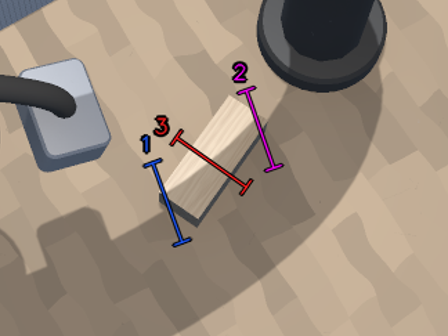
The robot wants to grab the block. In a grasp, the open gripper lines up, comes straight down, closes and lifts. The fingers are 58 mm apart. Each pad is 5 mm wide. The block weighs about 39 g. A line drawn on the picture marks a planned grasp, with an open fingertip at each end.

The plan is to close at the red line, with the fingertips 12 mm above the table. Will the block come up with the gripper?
Yes
